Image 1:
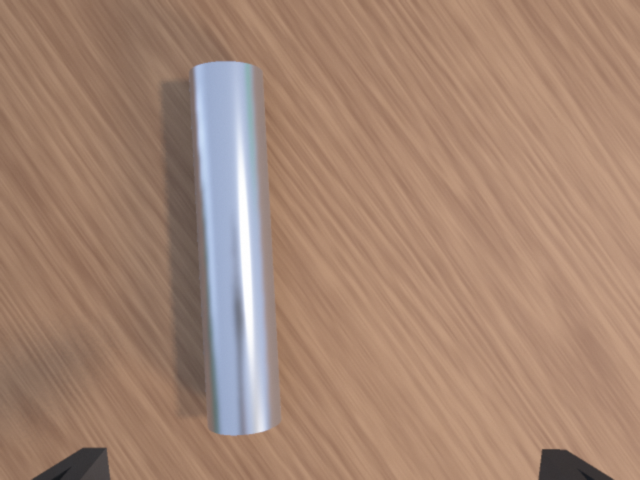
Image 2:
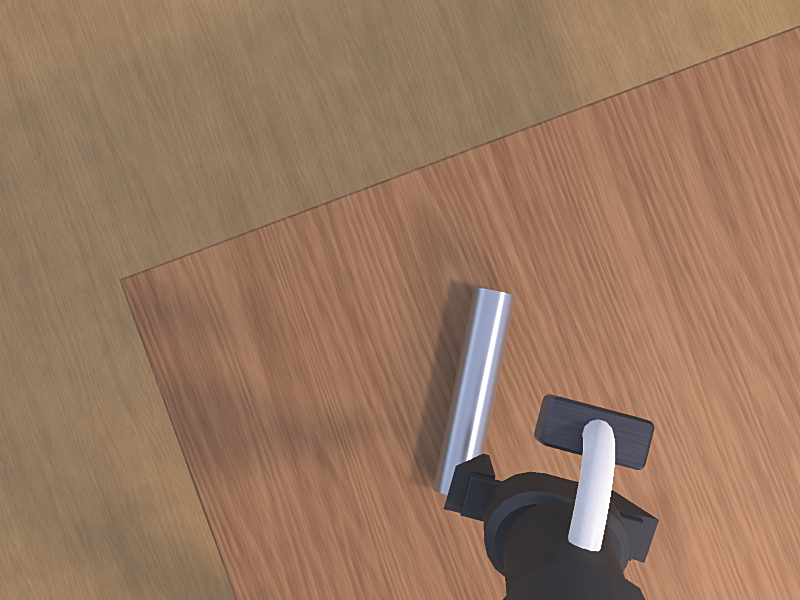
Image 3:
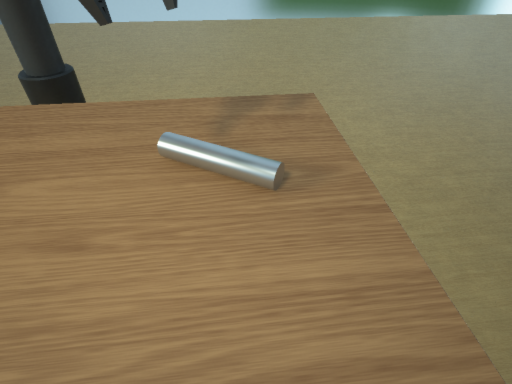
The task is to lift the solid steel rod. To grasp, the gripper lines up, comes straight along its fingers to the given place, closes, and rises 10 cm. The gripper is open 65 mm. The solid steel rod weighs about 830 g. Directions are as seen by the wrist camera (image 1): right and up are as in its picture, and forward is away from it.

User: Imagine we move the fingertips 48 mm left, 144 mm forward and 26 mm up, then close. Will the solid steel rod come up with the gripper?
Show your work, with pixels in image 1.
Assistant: Open fingertips: (129, 261) and (284, 262)
Their height above the table: 15 mm
Way in: clear.
The fingers overlap it by 17 mm from their tips.
Width at the pads: 30 mm
Once gripped, the pads press on it head-on.
Weight: about 830 g
Center of mass: (235, 247)
The pads can hold that.
Answer: Yes
